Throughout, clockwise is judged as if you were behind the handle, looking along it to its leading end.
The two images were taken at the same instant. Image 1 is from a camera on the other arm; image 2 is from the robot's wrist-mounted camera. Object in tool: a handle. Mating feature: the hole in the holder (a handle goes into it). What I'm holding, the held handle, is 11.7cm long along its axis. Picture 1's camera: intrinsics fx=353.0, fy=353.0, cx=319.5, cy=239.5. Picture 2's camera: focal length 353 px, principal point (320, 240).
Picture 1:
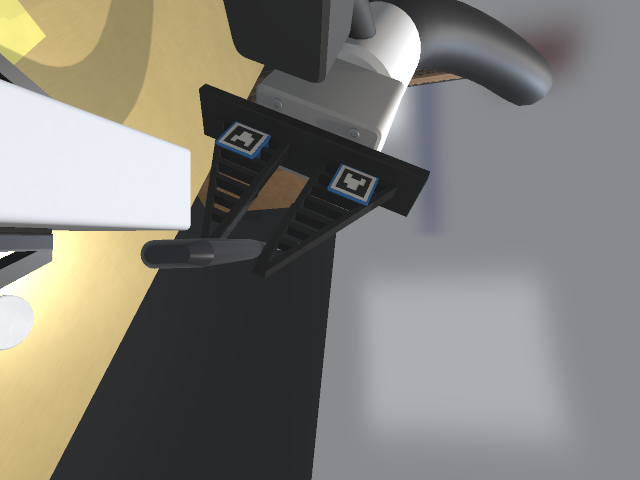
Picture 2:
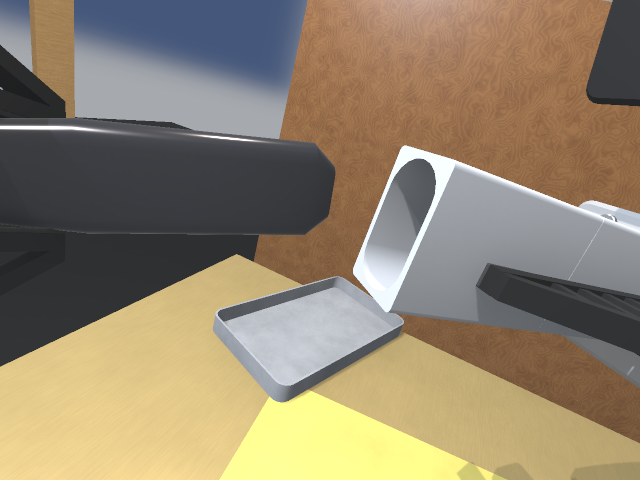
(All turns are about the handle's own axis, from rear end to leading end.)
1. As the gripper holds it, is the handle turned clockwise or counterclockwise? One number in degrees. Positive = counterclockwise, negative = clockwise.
-24.9
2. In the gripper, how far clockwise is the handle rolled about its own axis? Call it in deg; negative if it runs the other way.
24.9
